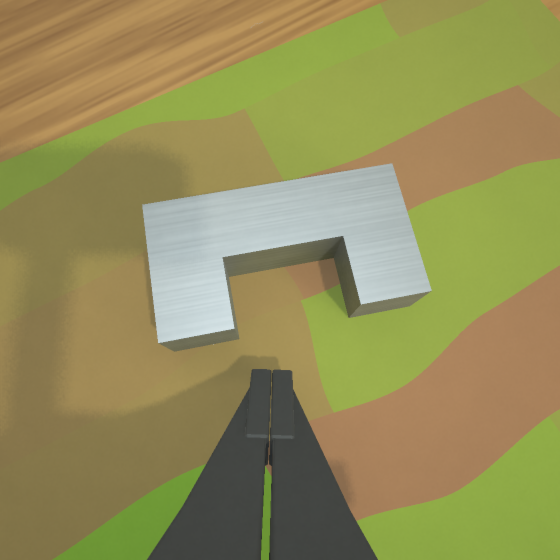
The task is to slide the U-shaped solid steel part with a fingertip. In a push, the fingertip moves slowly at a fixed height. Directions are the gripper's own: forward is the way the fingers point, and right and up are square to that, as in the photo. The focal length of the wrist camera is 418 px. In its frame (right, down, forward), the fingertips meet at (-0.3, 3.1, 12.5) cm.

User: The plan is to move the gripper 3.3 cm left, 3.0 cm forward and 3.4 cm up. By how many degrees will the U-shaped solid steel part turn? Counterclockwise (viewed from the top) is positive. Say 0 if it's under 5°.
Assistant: -43

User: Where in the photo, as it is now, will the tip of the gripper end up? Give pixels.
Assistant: (175, 237)

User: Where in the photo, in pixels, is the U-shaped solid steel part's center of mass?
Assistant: (280, 248)

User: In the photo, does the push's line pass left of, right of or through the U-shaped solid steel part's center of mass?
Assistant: Left of it
